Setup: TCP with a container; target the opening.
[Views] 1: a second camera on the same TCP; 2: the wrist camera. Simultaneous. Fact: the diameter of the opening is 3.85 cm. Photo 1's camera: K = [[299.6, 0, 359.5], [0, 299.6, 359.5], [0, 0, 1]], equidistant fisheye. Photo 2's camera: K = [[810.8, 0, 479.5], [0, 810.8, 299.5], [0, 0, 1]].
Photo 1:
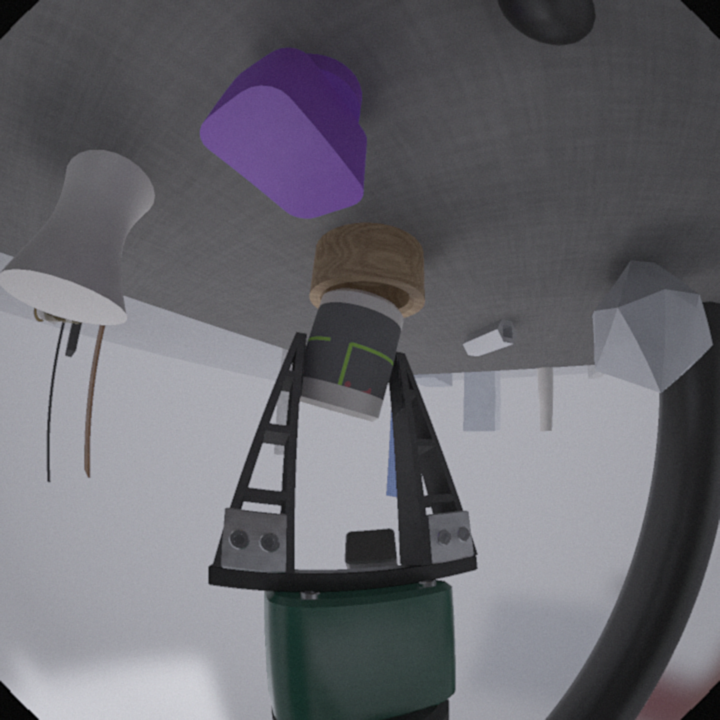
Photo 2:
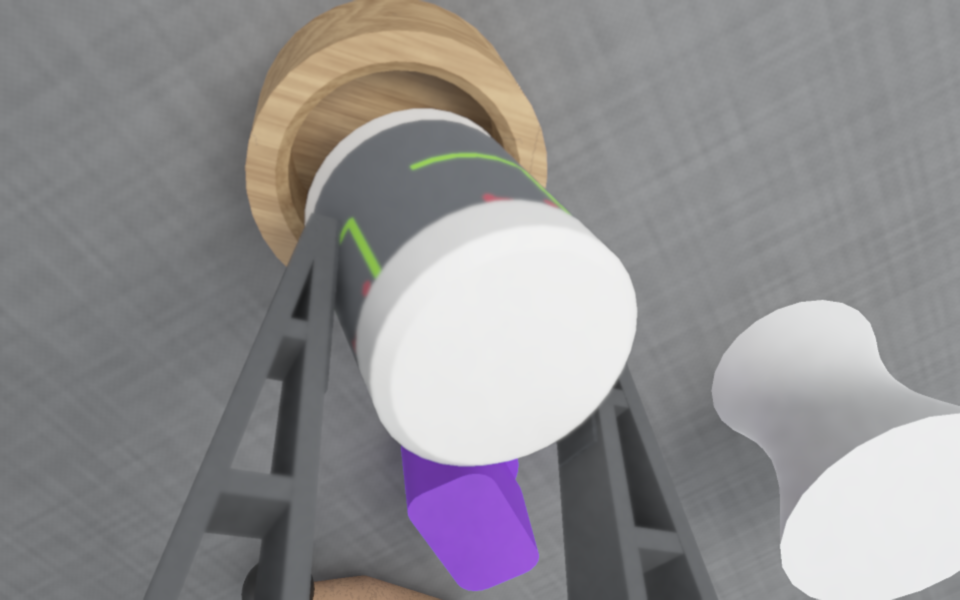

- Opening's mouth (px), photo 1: (366, 302)
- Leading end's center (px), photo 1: (363, 306)
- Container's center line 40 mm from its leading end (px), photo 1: (338, 395)
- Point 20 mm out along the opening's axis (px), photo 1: (364, 344)
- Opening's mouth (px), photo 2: (400, 183)
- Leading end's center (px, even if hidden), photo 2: (410, 209)
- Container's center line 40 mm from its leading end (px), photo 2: (496, 334)
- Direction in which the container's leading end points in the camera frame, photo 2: [-0.35, -0.51, 0.79]
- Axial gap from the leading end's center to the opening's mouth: 3.5 mm
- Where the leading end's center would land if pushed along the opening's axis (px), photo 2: (408, 200)
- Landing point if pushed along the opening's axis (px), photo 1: (363, 299)
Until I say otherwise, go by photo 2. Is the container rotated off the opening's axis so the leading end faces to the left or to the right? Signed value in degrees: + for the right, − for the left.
-12
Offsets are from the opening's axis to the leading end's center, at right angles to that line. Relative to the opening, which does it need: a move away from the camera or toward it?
toward
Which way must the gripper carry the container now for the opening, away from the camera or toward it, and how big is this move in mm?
Toward the camera, 3.5 mm.
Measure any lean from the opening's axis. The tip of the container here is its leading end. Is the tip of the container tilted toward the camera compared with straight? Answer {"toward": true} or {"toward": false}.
{"toward": true}
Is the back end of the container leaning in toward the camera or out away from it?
away
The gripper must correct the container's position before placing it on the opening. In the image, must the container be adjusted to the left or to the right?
To the left
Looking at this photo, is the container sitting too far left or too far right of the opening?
It's sitting too far right.
